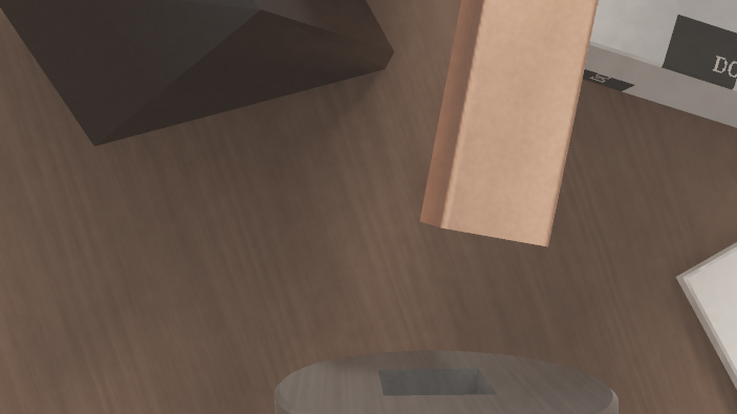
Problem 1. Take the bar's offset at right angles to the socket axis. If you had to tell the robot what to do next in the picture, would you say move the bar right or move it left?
I'd say move it left.

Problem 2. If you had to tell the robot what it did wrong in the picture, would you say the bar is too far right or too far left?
I'd say it's too far right.

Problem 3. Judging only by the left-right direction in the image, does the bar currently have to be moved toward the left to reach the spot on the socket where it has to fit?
Yes

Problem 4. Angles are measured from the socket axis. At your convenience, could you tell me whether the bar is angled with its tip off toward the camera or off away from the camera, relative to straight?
Toward

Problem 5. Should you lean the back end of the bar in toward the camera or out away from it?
toward

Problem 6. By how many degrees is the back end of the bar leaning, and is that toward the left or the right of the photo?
11°, toward the right.
